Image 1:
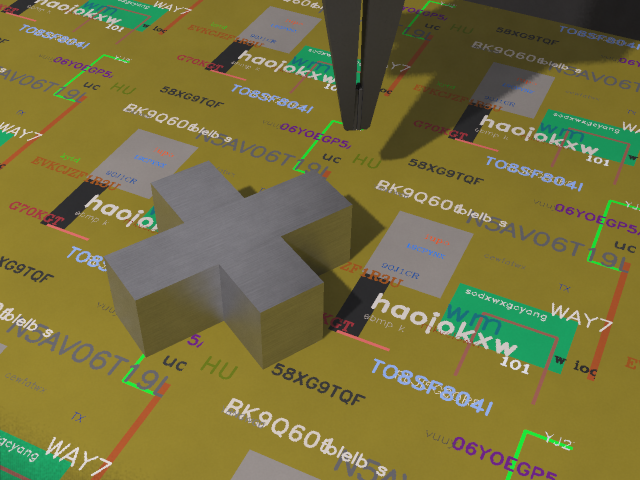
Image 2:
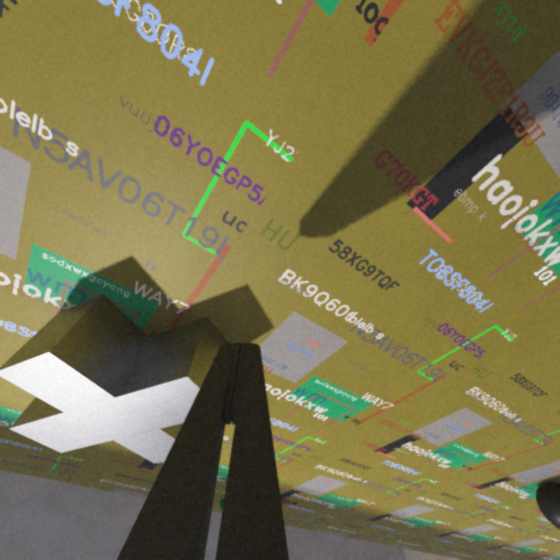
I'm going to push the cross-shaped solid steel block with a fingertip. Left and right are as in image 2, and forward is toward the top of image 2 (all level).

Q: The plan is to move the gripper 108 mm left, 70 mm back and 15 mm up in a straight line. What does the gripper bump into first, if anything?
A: Nothing
